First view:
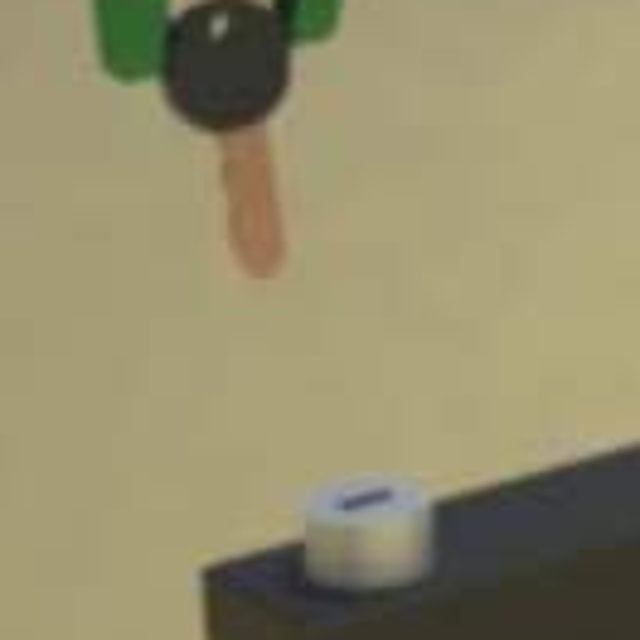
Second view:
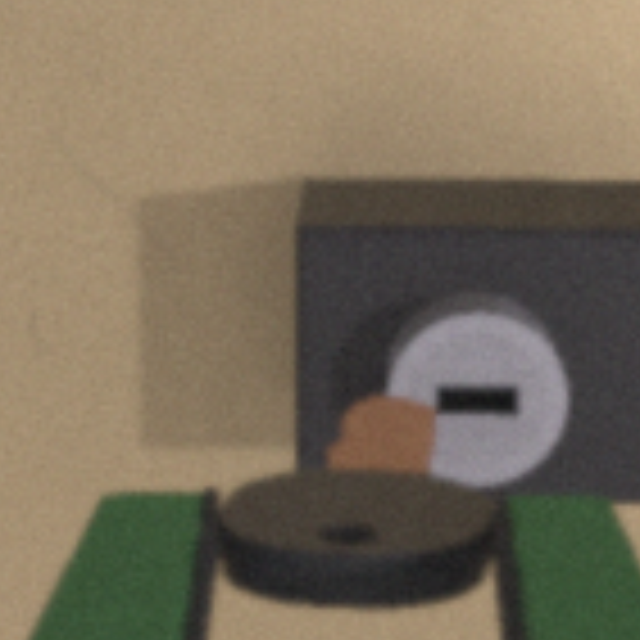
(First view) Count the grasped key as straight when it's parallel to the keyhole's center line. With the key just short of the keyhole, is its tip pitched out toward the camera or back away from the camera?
Back away from the camera
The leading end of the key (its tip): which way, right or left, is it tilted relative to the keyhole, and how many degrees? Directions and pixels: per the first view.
Right, 4.5°
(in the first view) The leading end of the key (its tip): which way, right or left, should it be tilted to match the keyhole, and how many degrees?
Left, 4.5°
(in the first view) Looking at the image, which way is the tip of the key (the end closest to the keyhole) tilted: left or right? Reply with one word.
right
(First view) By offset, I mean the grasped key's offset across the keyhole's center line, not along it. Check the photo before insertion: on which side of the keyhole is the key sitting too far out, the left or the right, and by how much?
The left, 12.0 mm
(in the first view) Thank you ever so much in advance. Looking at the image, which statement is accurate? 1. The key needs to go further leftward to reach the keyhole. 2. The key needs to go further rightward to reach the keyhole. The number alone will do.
2
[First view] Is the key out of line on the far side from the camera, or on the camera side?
On the far side from the camera, 2.6 mm.
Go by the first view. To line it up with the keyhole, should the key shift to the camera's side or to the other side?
the camera's side
